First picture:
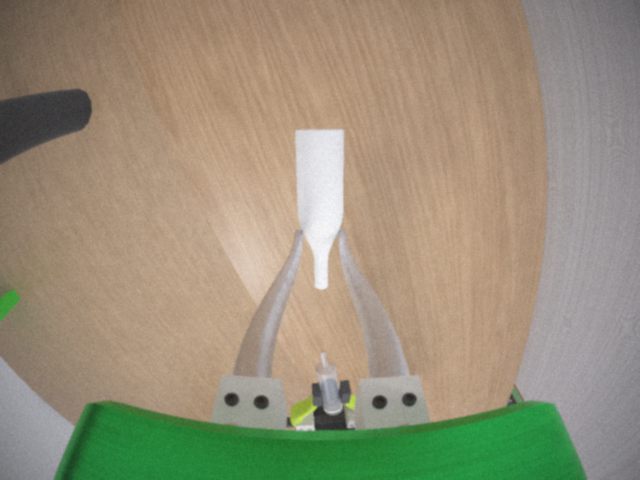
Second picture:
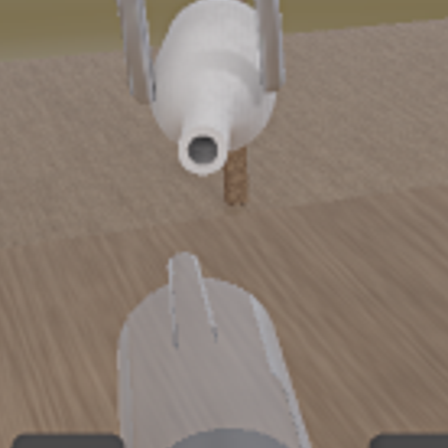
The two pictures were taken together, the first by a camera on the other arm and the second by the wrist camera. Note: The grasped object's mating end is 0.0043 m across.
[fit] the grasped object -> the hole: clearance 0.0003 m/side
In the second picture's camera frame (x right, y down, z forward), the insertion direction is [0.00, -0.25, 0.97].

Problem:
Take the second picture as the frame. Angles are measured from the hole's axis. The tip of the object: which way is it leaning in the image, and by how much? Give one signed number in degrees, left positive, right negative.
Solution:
7.0°

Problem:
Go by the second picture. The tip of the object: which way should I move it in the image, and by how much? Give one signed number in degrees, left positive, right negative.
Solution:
-7.0°

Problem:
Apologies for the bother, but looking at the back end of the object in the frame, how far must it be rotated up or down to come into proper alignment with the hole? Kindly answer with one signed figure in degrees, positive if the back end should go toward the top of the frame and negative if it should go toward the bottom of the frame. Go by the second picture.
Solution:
+3.7°

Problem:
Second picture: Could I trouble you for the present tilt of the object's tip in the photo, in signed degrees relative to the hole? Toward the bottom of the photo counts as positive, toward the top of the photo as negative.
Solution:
-3.7°

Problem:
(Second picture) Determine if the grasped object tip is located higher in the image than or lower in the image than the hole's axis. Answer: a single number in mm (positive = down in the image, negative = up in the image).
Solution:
-1.4

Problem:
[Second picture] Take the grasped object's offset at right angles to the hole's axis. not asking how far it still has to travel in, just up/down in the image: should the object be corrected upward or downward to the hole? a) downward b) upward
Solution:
a
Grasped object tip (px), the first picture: (322, 351)
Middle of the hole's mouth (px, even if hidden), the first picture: (321, 285)
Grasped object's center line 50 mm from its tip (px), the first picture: (329, 388)
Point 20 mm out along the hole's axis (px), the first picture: (321, 311)
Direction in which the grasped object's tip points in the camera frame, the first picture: [-0.13, -0.88, -0.45]
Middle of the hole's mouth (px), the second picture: (202, 150)
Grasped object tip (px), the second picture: (183, 266)
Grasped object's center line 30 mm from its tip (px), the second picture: (207, 408)
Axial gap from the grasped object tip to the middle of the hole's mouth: 56.1 mm
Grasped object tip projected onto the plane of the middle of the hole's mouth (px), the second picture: (203, 141)
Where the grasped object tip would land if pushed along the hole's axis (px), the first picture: (321, 286)
